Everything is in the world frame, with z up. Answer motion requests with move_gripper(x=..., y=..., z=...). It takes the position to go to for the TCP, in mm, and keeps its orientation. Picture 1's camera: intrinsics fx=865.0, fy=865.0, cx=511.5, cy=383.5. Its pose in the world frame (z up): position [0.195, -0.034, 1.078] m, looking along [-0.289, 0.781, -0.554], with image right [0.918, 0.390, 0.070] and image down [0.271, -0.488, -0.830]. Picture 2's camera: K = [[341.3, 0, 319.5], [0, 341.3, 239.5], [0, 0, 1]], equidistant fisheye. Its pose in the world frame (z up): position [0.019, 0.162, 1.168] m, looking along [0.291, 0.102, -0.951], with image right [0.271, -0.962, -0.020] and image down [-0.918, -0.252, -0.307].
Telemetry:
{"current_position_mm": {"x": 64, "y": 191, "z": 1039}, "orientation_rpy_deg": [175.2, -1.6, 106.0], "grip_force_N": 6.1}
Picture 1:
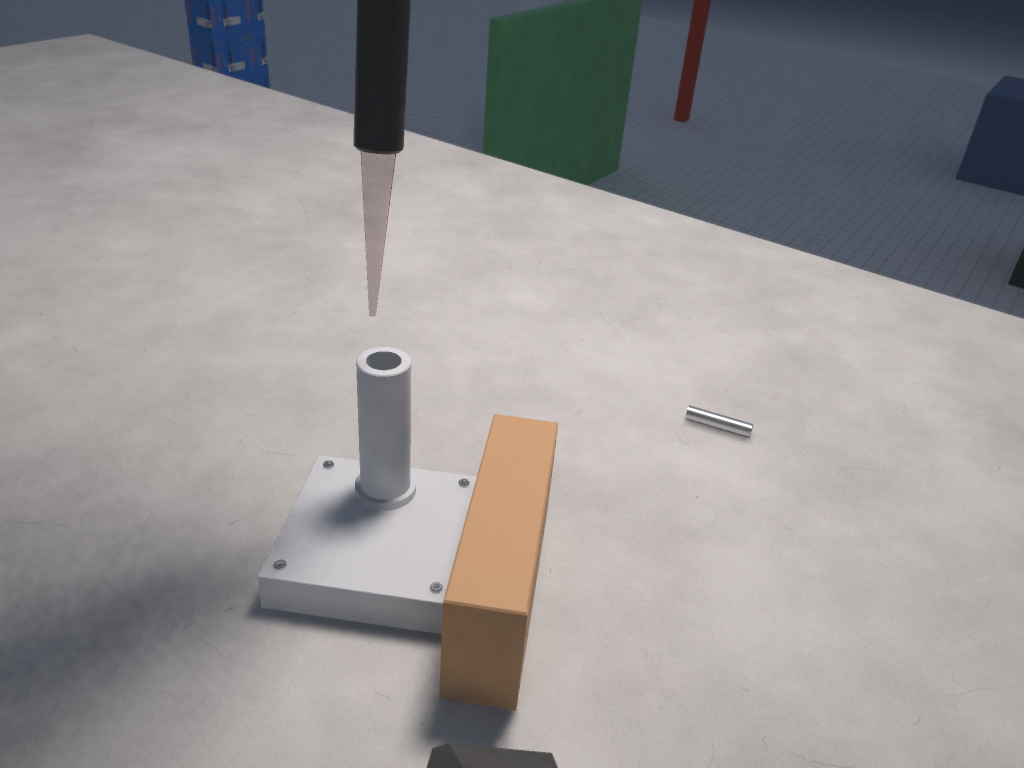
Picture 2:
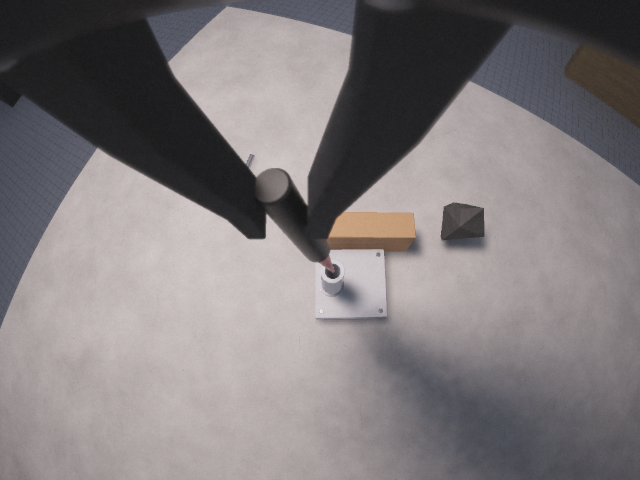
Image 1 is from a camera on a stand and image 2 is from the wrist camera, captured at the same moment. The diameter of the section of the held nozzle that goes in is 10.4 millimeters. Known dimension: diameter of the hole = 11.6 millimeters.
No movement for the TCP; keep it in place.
move_gripper(x=64, y=191, z=1039)

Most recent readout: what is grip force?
6.1 N

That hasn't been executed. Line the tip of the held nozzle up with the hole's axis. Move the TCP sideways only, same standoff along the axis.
move_gripper(x=67, y=192, z=1039)
